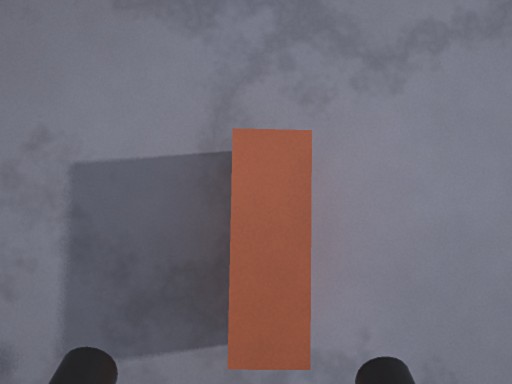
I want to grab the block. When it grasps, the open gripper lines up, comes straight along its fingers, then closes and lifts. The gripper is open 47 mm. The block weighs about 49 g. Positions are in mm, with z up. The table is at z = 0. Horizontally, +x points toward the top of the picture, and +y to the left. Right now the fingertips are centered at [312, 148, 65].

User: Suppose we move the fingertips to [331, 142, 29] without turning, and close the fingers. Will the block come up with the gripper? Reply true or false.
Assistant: true

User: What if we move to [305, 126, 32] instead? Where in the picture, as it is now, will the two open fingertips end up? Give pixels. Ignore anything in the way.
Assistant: [233, 346] and [398, 352]

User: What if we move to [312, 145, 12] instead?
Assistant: [179, 308] and [319, 313]
